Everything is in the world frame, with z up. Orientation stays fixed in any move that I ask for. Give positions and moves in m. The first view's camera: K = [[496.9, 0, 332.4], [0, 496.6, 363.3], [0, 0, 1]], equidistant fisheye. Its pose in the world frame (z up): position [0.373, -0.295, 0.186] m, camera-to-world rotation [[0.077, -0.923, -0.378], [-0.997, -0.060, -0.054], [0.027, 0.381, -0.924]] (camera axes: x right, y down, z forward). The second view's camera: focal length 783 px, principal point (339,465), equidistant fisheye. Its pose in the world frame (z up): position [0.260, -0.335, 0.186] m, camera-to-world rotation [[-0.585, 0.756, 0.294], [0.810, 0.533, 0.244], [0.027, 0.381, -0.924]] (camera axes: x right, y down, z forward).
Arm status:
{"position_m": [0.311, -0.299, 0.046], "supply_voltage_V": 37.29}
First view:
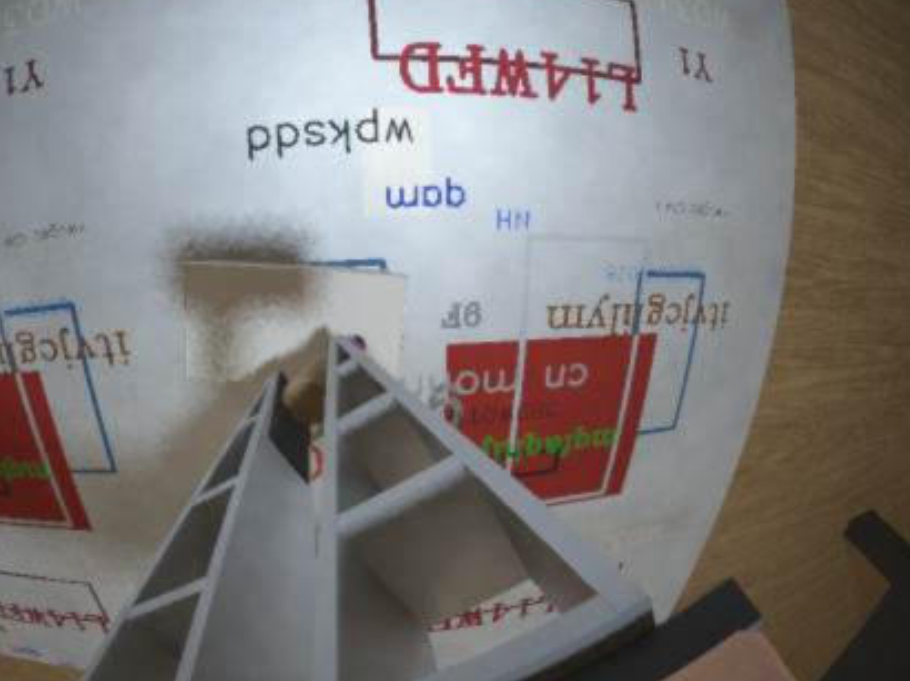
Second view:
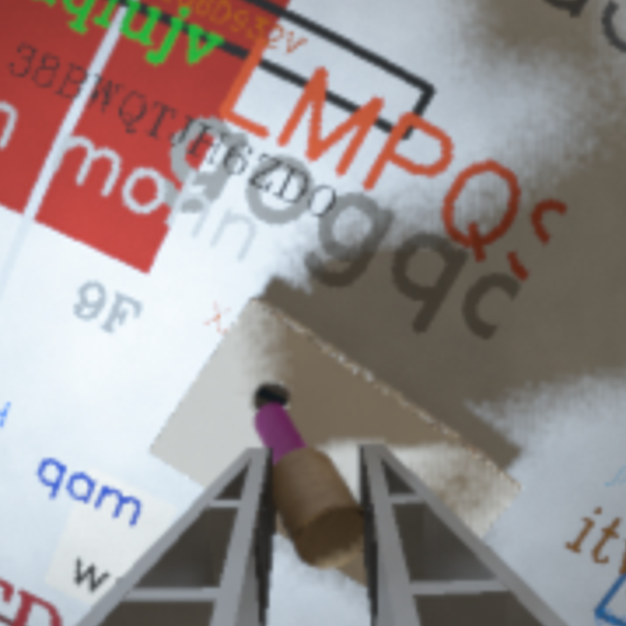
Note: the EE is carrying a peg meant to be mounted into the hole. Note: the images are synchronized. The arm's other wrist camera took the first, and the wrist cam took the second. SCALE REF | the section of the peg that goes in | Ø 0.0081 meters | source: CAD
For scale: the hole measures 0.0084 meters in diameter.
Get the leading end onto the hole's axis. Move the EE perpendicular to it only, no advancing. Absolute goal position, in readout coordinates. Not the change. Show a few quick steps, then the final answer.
Now at [0.311, -0.299, 0.046]
Move by [-0.002, -0.001, 0.000]
x: 0.311 - 0.002 = 0.309
y: -0.299 - 0.001 = -0.300
z: 0.046 + 0.000 = 0.046
=> [0.309, -0.300, 0.046]

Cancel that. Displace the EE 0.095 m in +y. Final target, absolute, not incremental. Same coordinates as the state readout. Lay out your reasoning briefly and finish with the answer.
Now at [0.311, -0.299, 0.046]
Move by [0.000, 0.095, 0.000]
x: 0.311 + 0.000 = 0.311
y: -0.299 + 0.095 = -0.204
z: 0.046 + 0.000 = 0.046
=> [0.311, -0.204, 0.046]
